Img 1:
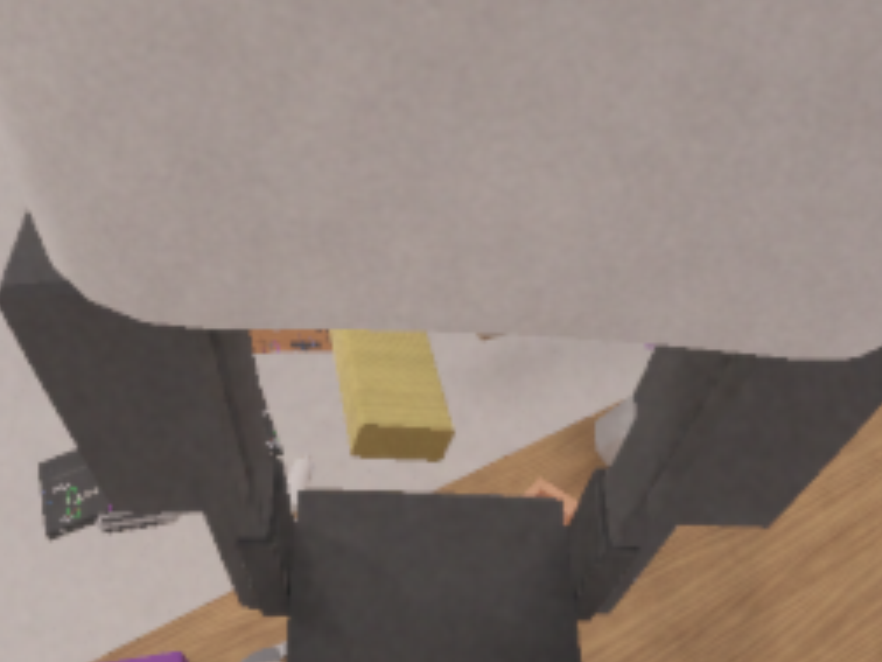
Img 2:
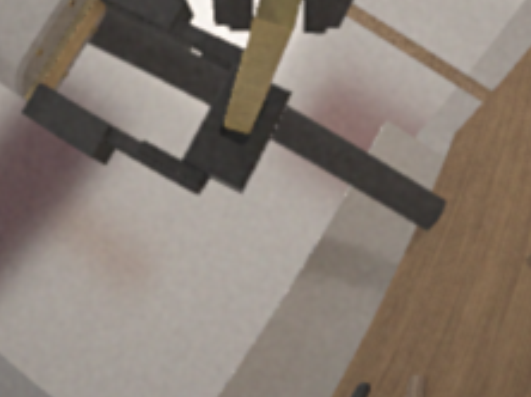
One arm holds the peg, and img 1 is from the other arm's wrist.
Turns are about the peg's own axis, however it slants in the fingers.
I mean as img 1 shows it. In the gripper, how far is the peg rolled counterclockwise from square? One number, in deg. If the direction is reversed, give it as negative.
13

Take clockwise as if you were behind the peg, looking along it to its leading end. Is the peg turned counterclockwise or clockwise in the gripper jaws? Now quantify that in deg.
clockwise, 13°

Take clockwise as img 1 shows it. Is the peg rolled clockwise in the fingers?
no
